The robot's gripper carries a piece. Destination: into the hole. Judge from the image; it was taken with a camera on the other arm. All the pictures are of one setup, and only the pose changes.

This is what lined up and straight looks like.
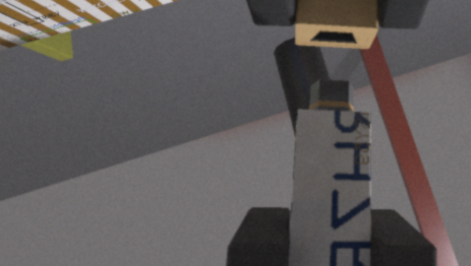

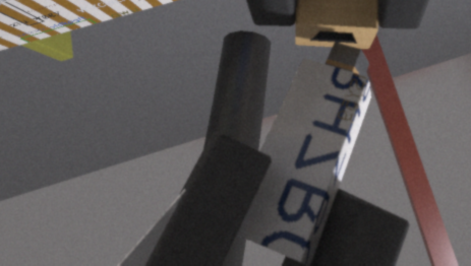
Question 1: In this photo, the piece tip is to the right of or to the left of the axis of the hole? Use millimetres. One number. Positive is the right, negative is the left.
2.7
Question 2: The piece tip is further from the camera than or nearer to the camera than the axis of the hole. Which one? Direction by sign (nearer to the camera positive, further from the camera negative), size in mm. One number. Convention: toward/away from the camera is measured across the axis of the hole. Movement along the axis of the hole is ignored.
-0.4
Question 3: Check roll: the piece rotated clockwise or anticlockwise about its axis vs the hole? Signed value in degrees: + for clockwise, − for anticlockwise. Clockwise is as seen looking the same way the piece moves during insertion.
-13
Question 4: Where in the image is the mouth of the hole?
(334, 37)

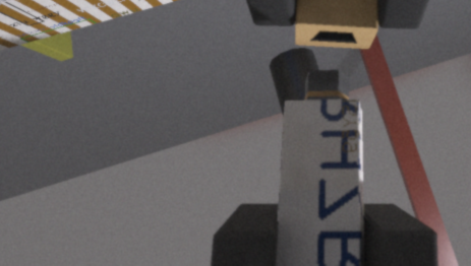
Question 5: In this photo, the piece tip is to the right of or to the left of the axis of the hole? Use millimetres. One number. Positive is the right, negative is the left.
-1.5
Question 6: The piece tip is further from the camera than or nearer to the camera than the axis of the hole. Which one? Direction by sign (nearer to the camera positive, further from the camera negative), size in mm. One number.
1.6
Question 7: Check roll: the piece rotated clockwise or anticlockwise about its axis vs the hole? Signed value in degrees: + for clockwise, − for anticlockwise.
-12
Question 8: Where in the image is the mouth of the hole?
(334, 37)

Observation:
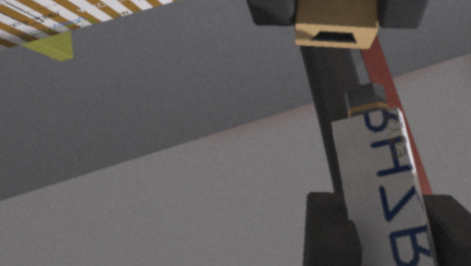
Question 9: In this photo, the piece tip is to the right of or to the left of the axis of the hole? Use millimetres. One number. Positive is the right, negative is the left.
5.1
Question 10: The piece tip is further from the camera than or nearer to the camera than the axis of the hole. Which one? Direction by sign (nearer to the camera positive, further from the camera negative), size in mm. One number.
-5.3
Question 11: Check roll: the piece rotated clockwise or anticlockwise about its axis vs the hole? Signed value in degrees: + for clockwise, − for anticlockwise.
-20
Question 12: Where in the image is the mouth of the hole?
(334, 37)
